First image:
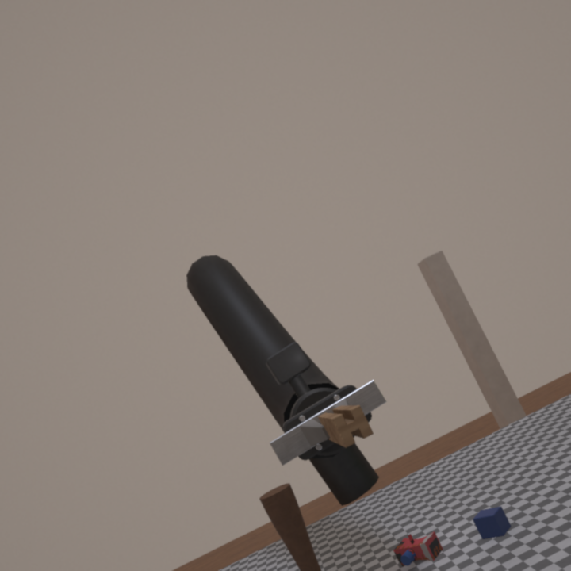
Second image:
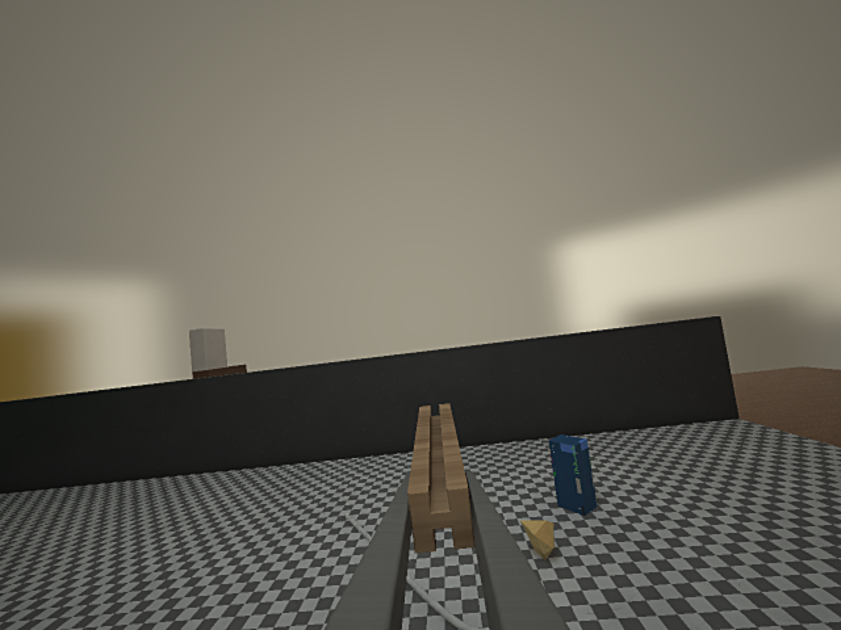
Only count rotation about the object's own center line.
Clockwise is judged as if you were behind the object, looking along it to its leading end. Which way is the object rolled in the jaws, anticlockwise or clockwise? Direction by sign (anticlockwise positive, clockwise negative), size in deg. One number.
+5
